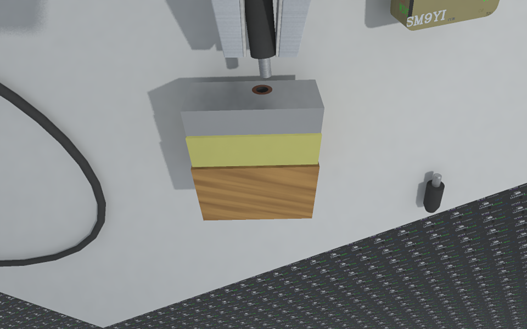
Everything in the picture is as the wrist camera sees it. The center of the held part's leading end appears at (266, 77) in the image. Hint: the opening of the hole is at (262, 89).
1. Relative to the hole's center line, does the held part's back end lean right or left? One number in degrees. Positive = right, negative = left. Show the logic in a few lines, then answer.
Leading end at (266, 77)
30 mm back along its center line: (258, 7)
If it were straight, that would be at (265, 7)
The difference has a component of 6.4 px left
At about 2.46 px/mm, that's 6.4 / 2.46 = 2.6 mm
Its back end leans asin(2.6 / 30) = 5° that way, so its leading end points right
=> -5

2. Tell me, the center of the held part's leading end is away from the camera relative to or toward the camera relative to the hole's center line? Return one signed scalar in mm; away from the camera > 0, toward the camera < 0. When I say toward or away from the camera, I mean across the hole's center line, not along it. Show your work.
Leading end at (266, 77), hole at (262, 89)
Gap along the axis ≈ 8.4 mm
Pushed straight in, it lands at (266, 93)
Its miss has a component of 3.7 px toward the camera
Scale that way ≈ 0.97 px/mm
Offset = 3.7 / 0.97 = 3.8 mm
=> -3.8

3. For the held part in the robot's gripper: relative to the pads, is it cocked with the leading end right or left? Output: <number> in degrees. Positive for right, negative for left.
6

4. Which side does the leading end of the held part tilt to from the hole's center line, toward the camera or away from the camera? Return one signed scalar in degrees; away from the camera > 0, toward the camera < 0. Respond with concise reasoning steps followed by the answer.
If it were straight, the held part would be seen about 64° from end-on
It's seen about 67° from end-on
Its back end leans 67 - 64 = 3° away from the camera, so its leading end points toward the camera
=> -3
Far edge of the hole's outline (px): (262, 86)
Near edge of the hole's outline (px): (262, 92)
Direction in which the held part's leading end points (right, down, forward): [0.11, 0.77, 0.63]
